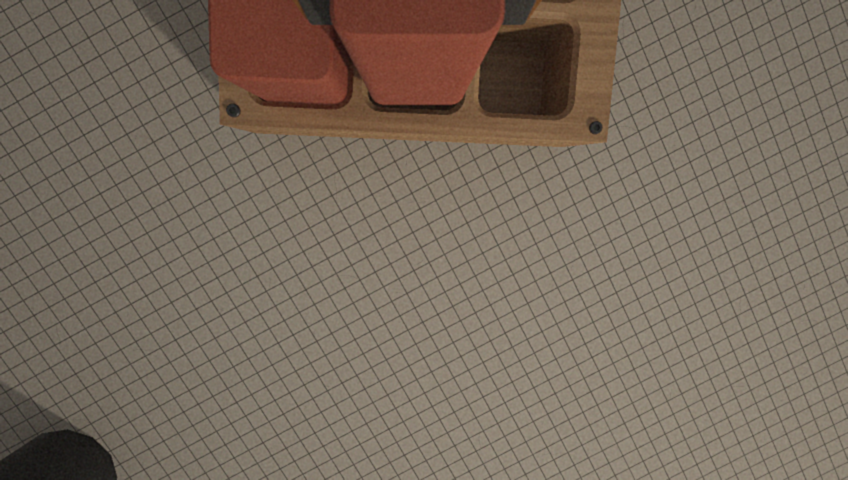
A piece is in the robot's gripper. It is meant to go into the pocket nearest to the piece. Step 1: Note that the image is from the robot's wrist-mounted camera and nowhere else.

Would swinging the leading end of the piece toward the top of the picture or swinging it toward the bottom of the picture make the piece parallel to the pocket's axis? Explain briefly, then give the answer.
Leading end at (417, 55)
50 mm back along its center line: (417, 7)
If it were straight, that would be at (427, 14)
The difference has a component of 6.9 px toward the top of the picture
At about 3.93 px/mm, that's 6.9 / 3.93 = 1.8 mm
Its top leans asin(1.8 / 50) = 2° that way, so its leading end points toward the bottom of the picture
Answer: up
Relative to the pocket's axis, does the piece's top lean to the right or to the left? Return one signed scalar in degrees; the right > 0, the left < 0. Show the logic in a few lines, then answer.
Leading end at (417, 55)
50 mm back along its center line: (417, 7)
If it were straight, that would be at (427, 14)
The difference has a component of 10.1 px to the left
At about 3.69 px/mm, that's 10.1 / 3.69 = 2.7 mm
Its top leans asin(2.7 / 50) = 3° that way, so its leading end points to the right
Answer: -3
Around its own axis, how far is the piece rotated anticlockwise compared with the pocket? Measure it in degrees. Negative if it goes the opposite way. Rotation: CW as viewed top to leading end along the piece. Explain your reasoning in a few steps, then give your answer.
Across its leading end, its midline runs from (372, 55) to (462, 55)
Matched to the pocket, that would run from (372, 53) to (462, 57)
So it's rolled about 2° anticlockwise
Answer: 2
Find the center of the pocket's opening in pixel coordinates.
(415, 59)
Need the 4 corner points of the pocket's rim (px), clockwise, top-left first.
(368, 6), (464, 12), (459, 110), (366, 106)
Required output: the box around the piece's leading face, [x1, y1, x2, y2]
[371, 8, 462, 102]
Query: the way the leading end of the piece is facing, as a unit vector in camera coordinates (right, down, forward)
[0.00, -0.12, 0.99]
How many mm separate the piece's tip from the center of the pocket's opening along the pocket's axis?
Hard to tell from nearly end-on: probably 0 to 21 mm. A look from the side would help.
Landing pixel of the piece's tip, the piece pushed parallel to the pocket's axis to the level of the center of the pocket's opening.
(416, 59)
